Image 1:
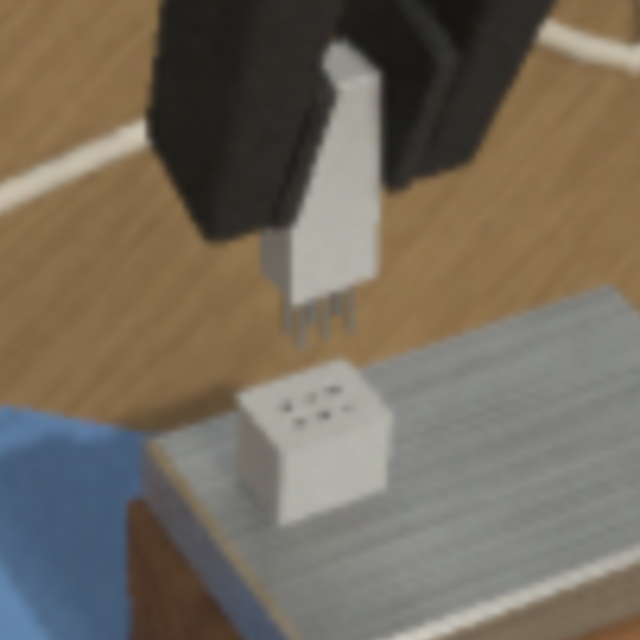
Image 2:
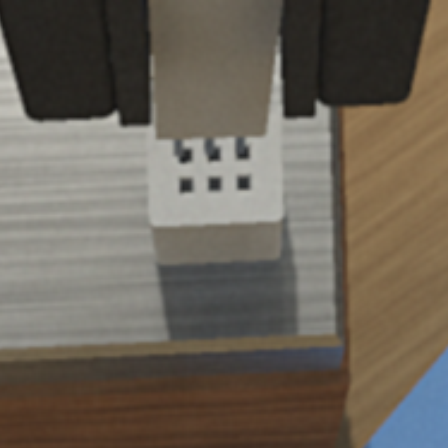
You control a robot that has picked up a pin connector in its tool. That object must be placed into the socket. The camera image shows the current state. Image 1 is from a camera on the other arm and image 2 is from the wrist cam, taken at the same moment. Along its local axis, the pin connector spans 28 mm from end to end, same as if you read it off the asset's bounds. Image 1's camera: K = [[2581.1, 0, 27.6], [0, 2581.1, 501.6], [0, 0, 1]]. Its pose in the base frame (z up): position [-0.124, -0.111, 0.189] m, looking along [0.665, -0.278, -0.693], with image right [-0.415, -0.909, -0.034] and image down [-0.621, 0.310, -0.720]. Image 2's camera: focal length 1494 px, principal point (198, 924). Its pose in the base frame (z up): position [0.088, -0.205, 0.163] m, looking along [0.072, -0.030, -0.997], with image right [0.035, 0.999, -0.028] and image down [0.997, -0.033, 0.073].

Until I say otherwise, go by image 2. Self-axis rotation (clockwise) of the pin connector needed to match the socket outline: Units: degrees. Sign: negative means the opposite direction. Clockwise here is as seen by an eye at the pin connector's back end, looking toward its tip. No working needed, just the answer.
0
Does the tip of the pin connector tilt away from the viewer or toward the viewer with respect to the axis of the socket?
Away
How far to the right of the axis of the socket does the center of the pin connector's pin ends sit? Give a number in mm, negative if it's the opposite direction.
-0.4
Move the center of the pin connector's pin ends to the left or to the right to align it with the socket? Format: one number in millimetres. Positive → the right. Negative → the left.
0.4
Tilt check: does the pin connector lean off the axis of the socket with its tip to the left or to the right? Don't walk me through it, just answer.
Left
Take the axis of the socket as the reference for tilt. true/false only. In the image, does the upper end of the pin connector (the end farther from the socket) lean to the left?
false
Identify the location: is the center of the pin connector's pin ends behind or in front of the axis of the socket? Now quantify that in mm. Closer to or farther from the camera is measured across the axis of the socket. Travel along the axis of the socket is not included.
0.7 mm in front
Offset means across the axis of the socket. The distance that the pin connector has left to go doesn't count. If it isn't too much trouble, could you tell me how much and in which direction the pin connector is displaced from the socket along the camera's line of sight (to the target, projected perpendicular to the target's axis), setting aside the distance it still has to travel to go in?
0.7 mm toward the camera
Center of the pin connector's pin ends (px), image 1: (318, 330)
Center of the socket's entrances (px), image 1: (314, 405)
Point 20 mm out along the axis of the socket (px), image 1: (324, 236)
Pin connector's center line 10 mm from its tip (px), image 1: (318, 243)
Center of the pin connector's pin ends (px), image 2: (208, 134)
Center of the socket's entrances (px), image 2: (214, 169)
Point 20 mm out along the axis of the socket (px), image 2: (210, 53)
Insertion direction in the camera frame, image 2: [0.03, -0.07, 1.00]
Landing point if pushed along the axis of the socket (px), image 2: (210, 178)
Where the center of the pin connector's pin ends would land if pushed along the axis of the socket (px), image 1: (314, 399)
